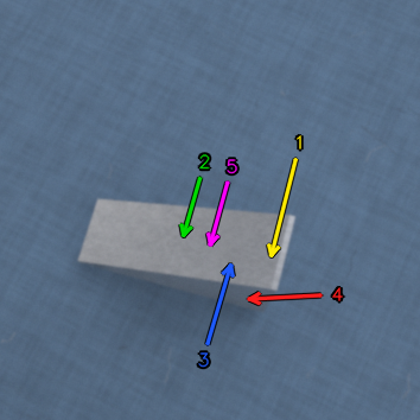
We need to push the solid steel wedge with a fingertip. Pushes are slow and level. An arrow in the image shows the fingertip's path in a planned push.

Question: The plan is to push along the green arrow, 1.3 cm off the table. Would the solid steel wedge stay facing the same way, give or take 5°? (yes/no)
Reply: no
